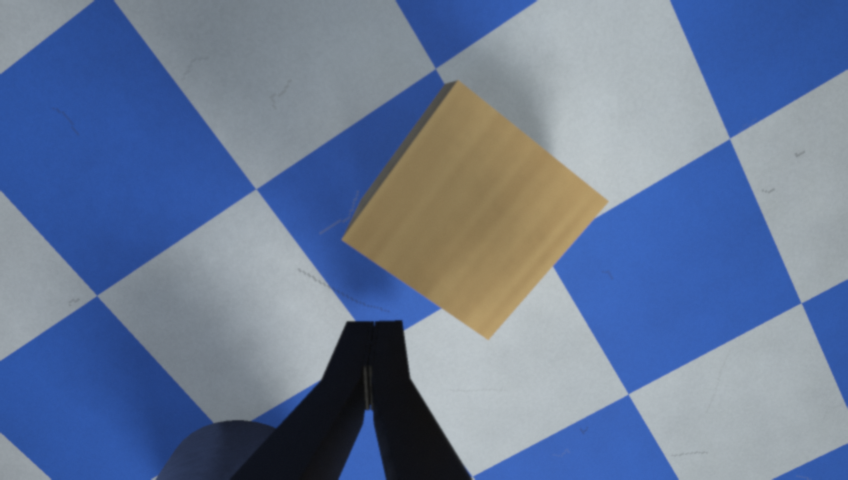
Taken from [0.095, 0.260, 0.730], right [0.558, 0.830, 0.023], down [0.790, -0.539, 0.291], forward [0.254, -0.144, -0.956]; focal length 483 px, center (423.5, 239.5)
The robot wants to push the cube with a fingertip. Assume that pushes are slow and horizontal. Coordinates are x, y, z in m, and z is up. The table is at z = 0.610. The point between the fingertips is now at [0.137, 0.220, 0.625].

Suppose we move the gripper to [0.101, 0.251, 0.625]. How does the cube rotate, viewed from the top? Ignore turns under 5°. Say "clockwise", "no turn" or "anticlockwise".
clockwise
